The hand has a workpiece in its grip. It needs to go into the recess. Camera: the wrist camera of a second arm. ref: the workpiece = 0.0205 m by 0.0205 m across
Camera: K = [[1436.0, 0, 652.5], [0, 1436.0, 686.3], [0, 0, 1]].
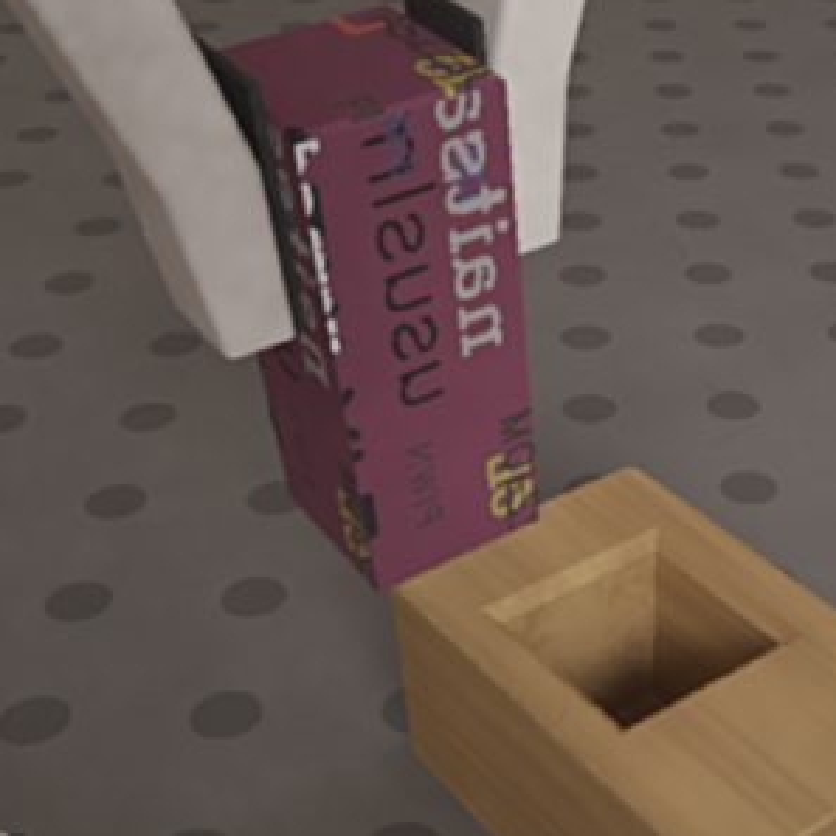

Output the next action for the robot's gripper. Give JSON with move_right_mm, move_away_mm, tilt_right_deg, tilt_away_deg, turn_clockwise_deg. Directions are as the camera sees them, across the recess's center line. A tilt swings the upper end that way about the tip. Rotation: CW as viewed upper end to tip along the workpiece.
{"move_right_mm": 26.3, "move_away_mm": 3.7, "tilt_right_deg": 1, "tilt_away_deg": 4, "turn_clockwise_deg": -2}
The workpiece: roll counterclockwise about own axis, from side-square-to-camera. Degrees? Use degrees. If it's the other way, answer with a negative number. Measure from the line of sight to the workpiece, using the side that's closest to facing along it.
24.9
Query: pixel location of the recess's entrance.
x=640, y=622
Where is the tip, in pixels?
x=414, y=512
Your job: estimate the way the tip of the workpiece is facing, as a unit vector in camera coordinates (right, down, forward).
[0.00, 0.69, 0.72]
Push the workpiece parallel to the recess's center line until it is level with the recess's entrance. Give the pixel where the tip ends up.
x=430, y=651
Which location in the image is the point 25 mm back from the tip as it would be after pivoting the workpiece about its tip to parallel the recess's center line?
x=390, y=310
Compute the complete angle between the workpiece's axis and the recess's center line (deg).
4.0
